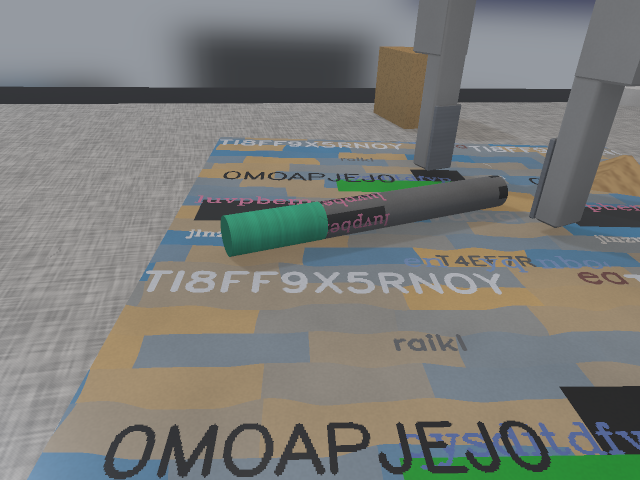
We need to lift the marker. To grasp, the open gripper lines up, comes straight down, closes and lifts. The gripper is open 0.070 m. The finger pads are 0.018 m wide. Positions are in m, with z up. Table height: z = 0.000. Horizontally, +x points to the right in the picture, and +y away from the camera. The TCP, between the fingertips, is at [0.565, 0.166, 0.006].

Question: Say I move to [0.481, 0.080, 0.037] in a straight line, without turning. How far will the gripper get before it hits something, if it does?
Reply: All the way
